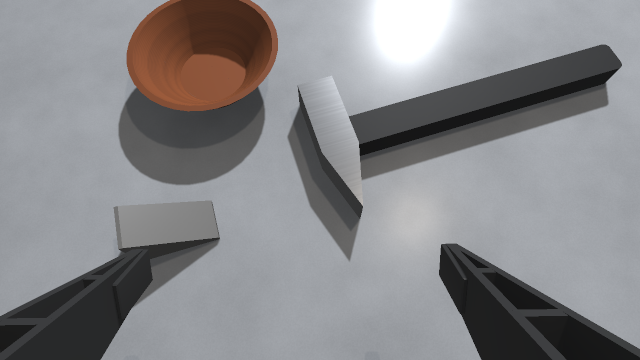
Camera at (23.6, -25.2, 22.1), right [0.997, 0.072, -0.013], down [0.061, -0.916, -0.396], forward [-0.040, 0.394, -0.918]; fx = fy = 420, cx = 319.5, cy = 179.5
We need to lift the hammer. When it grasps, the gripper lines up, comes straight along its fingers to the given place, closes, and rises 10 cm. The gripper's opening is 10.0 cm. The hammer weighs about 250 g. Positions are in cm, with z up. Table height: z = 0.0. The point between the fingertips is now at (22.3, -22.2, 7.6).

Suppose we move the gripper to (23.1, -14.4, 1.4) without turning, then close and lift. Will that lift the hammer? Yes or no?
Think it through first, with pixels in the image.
Open fingertips: (239, 149) and (419, 146)
Their height above the table: 1.4 cm
Way in: clear.
The fingers overlap it by 1.4 cm from their tips.
Width at the pads: 2.1 cm
Once gripped, the pads press on it about 10° from head-on.
Weight: about 250 g
Center of mass: (351, 131)
The pads can hold that.
Answer: Yes
